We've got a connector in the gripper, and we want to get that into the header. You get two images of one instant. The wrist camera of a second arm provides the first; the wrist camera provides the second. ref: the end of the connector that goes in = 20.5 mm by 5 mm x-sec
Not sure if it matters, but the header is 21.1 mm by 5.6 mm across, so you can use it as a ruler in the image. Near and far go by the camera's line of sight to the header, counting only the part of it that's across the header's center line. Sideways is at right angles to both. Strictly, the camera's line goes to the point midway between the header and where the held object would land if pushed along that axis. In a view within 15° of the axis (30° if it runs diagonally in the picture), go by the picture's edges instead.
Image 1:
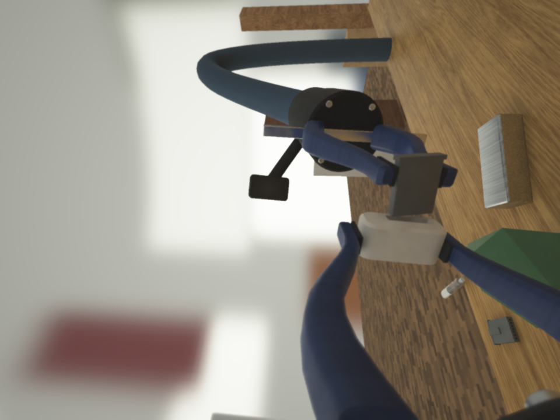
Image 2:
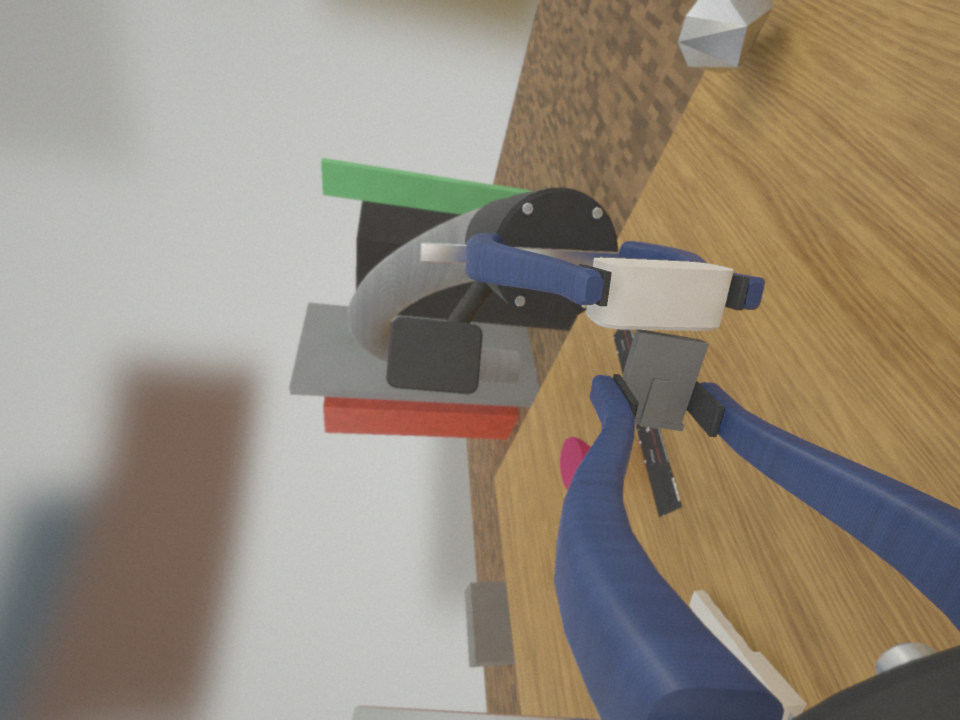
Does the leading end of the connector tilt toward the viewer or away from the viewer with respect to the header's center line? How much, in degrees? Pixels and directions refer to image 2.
away, 3°
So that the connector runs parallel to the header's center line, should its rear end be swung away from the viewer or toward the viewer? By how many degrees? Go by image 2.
away, 3°
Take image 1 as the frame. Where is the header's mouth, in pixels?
(408, 219)
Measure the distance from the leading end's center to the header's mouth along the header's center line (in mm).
2.4 mm
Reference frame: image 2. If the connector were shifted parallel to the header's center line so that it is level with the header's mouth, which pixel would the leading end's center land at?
(673, 327)
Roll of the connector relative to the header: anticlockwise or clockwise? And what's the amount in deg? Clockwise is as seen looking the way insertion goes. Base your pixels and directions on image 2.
anticlockwise, 9°
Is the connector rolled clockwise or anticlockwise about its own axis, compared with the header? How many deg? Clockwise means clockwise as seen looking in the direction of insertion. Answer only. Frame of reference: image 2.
anticlockwise, 9°
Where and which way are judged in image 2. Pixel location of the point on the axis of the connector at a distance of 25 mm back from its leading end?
(648, 412)
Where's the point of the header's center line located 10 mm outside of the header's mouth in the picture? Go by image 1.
(414, 200)
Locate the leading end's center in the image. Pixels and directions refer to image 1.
(409, 213)
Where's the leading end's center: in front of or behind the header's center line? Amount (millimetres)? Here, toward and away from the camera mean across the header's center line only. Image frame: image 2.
in front, 1.6 mm
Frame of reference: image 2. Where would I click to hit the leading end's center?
(672, 335)
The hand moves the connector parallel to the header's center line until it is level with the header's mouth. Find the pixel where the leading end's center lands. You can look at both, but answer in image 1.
(408, 217)
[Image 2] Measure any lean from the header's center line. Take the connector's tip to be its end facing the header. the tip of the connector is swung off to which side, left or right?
right
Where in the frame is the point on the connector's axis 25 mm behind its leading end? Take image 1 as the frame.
(418, 162)
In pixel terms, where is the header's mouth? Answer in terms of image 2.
(666, 325)
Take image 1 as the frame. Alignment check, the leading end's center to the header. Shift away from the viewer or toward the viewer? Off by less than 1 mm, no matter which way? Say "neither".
toward
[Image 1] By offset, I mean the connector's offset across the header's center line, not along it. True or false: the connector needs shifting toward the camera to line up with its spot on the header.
True
